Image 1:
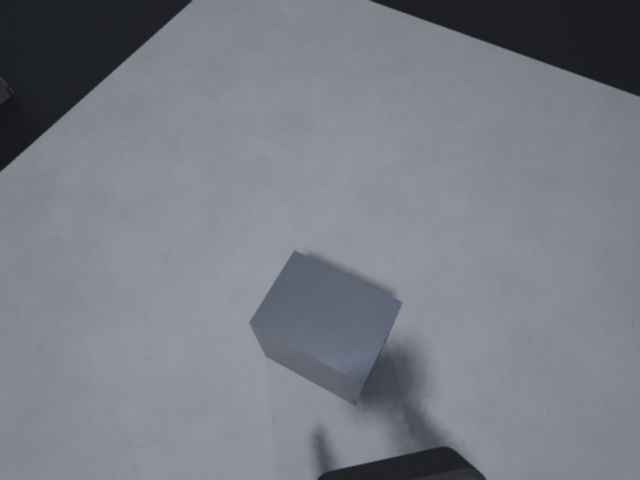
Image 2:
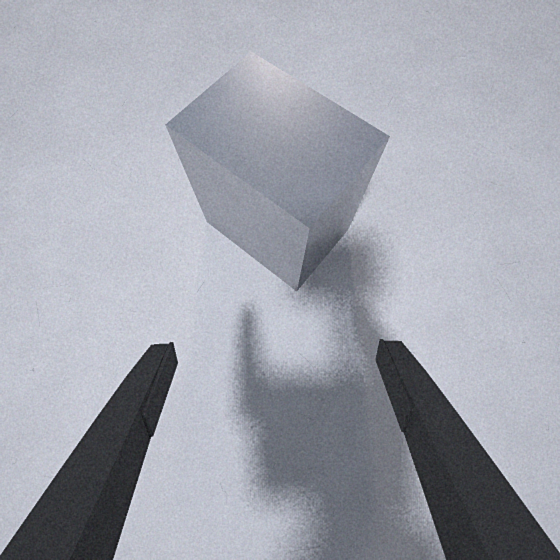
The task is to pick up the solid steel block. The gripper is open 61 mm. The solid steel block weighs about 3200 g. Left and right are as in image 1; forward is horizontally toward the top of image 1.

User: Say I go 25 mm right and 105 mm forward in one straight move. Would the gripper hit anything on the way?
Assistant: No
